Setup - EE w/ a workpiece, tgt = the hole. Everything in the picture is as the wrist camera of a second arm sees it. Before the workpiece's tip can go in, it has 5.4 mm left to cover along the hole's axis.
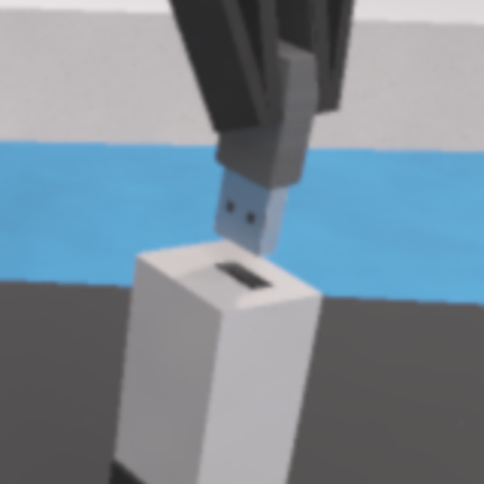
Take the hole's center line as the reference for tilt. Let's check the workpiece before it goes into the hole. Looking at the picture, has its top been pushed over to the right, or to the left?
Right
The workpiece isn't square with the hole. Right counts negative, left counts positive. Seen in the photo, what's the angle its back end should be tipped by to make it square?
2°
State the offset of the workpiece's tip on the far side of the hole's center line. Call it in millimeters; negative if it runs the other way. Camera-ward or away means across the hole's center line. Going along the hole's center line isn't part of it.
0.9
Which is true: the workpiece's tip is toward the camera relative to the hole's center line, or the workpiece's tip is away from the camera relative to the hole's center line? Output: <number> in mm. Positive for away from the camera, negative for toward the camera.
0.9
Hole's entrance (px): (242, 275)
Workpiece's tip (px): (243, 242)
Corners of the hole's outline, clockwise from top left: (211, 264), (234, 260), (275, 286), (251, 290)
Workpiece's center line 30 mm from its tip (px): (277, 59)
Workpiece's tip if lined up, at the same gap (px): (247, 244)
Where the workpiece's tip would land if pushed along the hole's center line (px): (239, 273)
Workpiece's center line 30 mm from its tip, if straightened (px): (272, 56)
